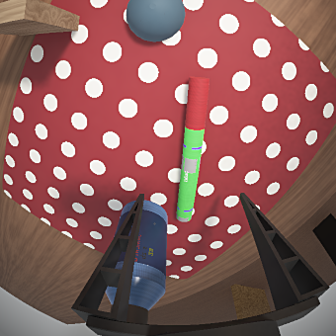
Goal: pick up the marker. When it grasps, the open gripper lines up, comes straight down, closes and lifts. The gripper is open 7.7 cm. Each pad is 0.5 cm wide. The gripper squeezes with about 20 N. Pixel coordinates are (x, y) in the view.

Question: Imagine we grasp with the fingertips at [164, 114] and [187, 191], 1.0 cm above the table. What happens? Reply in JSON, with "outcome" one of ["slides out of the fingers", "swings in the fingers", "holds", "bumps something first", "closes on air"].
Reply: {"outcome": "bumps something first"}
